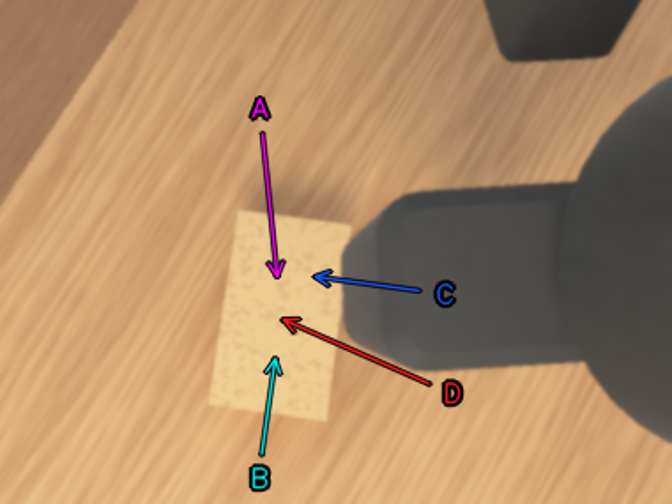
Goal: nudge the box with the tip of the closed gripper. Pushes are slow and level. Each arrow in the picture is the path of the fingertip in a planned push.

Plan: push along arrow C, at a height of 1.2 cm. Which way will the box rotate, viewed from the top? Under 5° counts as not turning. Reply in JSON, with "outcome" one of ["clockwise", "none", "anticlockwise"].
{"outcome": "anticlockwise"}
